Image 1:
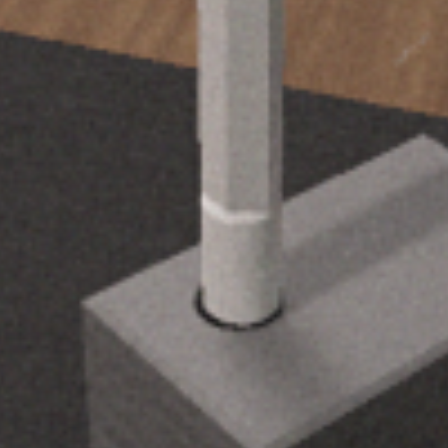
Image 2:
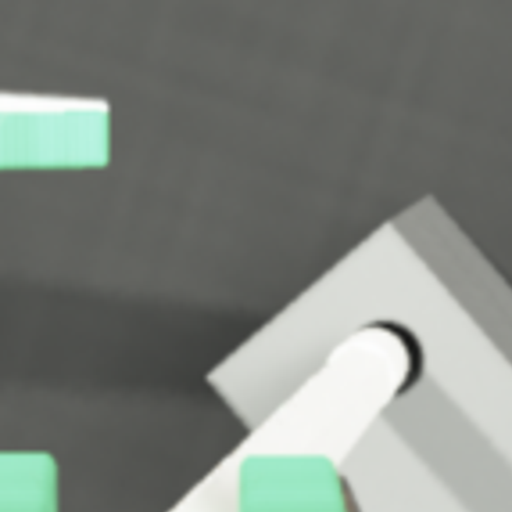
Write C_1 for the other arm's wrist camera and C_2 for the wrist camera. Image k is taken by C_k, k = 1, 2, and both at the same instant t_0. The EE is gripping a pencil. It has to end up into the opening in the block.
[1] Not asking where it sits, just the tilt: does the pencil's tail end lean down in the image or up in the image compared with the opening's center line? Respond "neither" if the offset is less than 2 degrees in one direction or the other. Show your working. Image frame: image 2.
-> Leading end at (374, 361)
50 mm back along its center line: (306, 437)
If it were straight, that would be at (315, 438)
The difference has a component of 0.2 px up in the image
At about 11.72 px/mm, that's 0.2 / 11.72 = 0.0 mm
Its tail end leans asin(0.0 / 50) = 0° that way
Final answer: neither

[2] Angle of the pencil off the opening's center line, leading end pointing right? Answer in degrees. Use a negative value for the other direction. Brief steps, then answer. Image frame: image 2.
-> Leading end at (374, 361)
50 mm back along its center line: (306, 437)
If it were straight, that would be at (315, 438)
The difference has a component of 9.4 px left
At about 11.63 px/mm, that's 9.4 / 11.63 = 0.8 mm
Its tail end leans asin(0.8 / 50) = 1° that way, so its leading end points right
Final answer: 1

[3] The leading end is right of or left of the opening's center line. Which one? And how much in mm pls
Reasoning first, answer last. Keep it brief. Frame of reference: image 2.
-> Leading end at (374, 361), opening at (385, 359)
Gap along the axis ≈ 0.2 mm
Pushed straight in, it lands at (374, 361)
Its miss has a component of 10.9 px left
Scale that way ≈ 9.06 px/mm
Offset = 10.9 / 9.06 = 1.2 mm
Final answer: 1.2 mm left
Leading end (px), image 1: (241, 306)
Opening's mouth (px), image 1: (239, 299)
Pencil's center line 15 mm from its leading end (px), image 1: (241, 176)
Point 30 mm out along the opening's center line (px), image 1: (239, 23)
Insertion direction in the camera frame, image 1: [-0.01, 0.86, 0.51]
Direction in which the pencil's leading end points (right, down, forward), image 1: [-0.01, 0.85, 0.52]
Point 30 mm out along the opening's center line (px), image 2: (355, 399)
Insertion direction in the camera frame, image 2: [0.22, -0.02, 0.98]
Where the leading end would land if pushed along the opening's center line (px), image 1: (241, 307)

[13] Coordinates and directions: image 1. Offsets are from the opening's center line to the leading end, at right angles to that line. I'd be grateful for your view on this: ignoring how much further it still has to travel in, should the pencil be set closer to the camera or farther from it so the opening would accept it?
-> farther

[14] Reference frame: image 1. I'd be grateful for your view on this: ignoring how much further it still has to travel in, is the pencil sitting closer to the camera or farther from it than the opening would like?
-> closer
